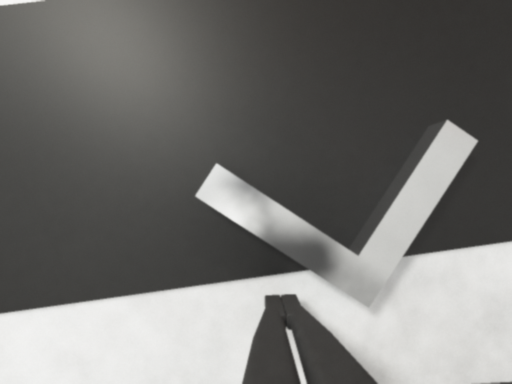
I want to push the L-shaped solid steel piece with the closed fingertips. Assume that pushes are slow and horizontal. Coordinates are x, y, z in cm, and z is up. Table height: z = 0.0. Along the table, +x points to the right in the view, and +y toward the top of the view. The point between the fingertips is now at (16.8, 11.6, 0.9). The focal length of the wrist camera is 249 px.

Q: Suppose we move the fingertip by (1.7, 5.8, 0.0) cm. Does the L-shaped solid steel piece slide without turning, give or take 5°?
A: No
